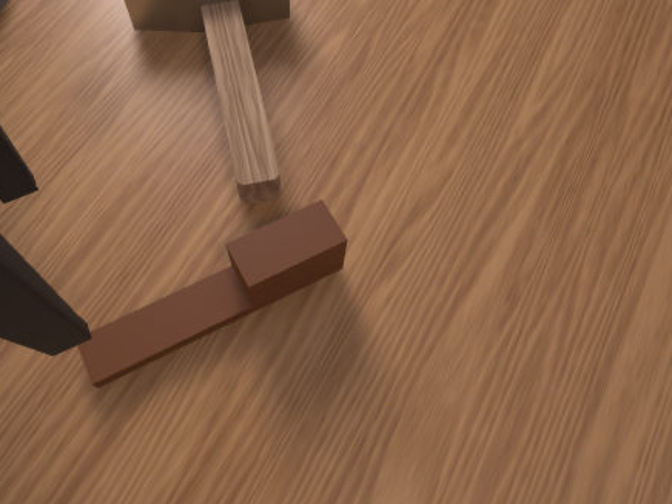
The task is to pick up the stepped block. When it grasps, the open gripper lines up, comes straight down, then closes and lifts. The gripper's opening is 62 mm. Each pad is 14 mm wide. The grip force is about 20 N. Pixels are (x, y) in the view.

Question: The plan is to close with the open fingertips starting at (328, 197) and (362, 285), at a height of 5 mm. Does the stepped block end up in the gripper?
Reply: No
